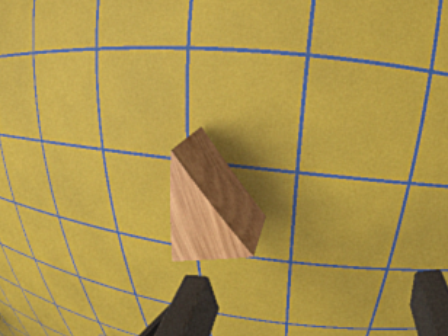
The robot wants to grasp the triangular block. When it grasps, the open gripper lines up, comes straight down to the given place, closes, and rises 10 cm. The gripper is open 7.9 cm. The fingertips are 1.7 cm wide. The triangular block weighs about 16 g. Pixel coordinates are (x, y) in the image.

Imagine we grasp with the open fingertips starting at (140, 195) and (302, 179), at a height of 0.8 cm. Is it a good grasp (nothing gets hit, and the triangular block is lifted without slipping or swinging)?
Yes
